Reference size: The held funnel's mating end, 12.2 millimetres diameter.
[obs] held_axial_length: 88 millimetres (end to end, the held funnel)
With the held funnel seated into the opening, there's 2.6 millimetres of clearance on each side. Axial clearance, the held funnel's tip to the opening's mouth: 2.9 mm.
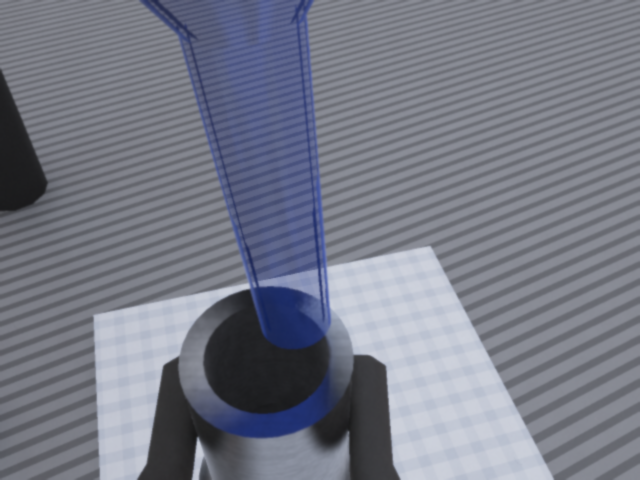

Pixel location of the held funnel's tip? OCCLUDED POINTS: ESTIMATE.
(296, 320)
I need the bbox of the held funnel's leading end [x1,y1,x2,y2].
[261, 294, 330, 349]
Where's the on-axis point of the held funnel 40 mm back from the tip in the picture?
(248, 54)
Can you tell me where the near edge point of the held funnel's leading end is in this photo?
(298, 348)
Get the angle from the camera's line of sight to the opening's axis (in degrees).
31°
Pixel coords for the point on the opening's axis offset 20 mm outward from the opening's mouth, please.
(255, 264)
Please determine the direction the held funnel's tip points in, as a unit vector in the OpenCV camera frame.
[0.09, 0.73, 0.68]
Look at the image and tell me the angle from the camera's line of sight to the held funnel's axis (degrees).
41°
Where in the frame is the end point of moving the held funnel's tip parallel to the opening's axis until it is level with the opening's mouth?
(296, 332)
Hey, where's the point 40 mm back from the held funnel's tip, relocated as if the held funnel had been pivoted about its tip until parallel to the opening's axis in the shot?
(284, 75)
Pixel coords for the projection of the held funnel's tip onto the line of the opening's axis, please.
(265, 344)
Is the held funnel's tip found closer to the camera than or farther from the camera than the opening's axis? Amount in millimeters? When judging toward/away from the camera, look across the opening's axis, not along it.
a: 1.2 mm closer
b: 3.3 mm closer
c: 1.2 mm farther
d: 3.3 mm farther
d
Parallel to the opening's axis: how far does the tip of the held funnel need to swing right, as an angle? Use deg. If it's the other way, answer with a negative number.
-5
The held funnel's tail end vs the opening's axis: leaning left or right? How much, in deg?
Left, 5°
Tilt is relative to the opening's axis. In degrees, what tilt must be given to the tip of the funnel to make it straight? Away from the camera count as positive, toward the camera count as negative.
+6°
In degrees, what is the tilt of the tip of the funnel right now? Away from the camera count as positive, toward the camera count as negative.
-6°
